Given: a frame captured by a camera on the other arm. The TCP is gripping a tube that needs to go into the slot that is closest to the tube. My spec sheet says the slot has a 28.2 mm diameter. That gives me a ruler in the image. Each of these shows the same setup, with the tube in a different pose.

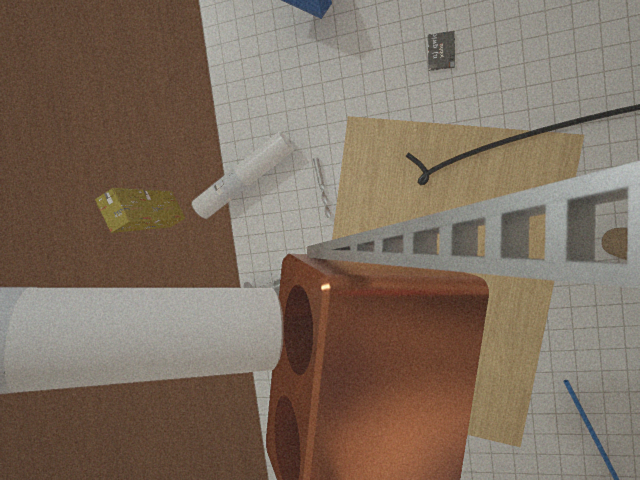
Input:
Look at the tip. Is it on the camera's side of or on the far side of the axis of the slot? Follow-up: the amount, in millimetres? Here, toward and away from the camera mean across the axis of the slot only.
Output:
Far side, 3.0 mm
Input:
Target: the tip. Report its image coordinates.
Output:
(273, 328)
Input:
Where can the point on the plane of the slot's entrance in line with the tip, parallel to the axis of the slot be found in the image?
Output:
(294, 327)

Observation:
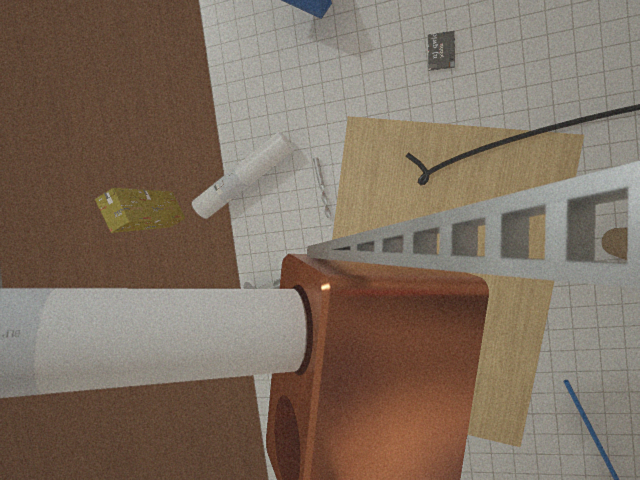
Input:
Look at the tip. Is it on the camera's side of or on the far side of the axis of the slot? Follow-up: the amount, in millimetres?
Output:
0.0 mm
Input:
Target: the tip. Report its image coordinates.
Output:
(294, 328)
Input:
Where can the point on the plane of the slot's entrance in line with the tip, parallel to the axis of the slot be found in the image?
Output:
(297, 328)

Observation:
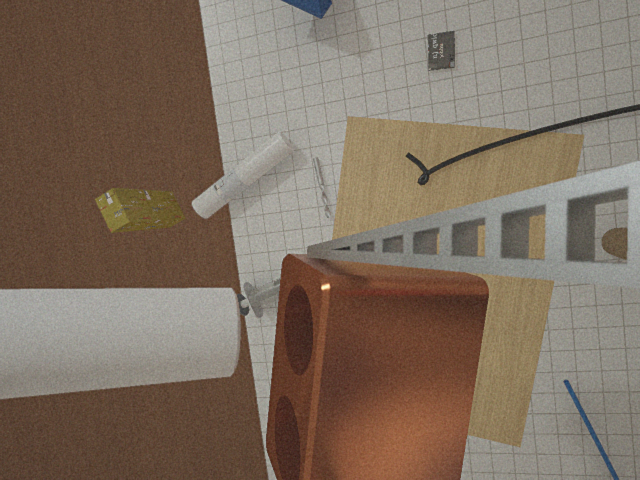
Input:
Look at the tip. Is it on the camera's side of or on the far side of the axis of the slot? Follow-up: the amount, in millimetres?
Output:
Camera's side, 0.2 mm
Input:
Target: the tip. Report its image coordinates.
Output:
(232, 330)
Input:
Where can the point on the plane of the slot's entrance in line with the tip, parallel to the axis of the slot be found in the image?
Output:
(297, 328)

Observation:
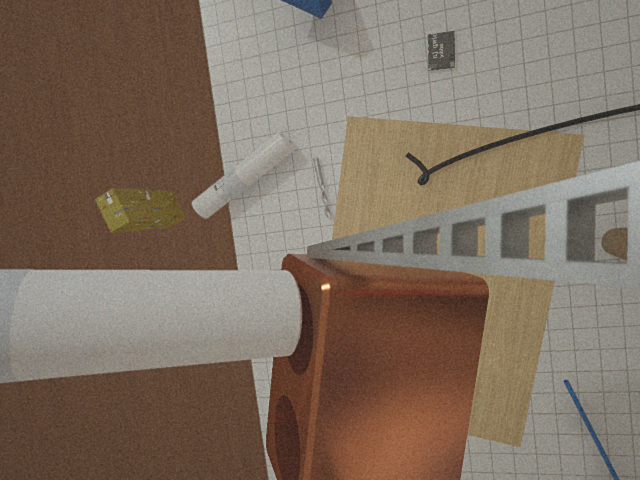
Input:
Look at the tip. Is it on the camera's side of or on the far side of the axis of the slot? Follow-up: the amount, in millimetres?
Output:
Camera's side, 4.7 mm
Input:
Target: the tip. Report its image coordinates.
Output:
(288, 312)
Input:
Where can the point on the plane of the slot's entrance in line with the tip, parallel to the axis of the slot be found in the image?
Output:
(301, 311)

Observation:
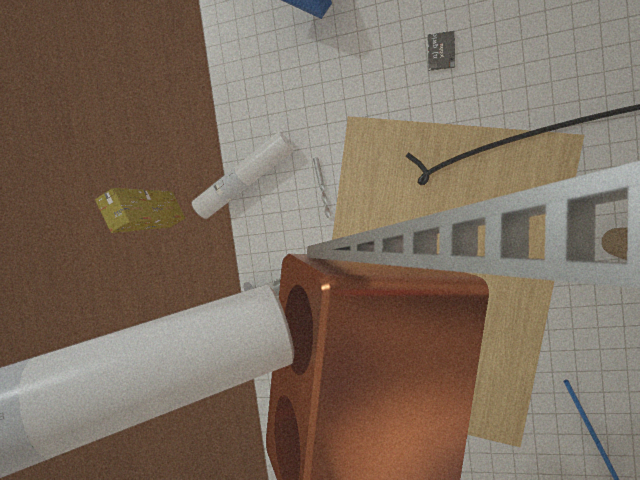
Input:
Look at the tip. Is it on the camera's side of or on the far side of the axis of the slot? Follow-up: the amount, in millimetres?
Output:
Camera's side, 0.5 mm
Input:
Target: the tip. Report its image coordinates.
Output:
(281, 322)
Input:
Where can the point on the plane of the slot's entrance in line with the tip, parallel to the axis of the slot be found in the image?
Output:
(297, 322)

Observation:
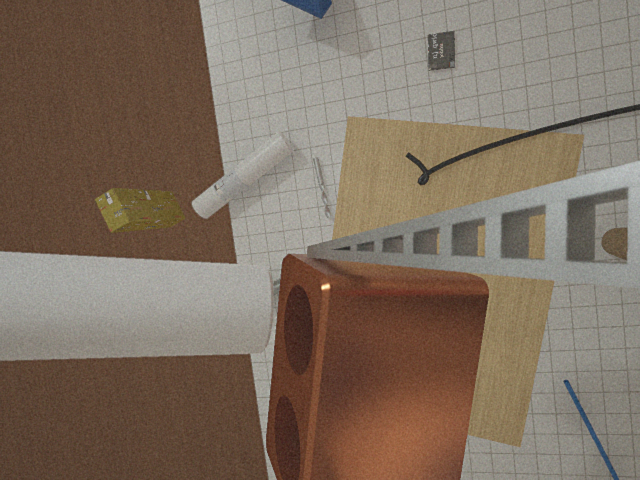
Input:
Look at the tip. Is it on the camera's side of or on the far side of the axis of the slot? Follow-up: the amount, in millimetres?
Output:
Camera's side, 5.6 mm
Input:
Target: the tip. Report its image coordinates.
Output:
(264, 308)
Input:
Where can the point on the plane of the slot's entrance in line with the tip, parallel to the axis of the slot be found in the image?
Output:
(302, 307)
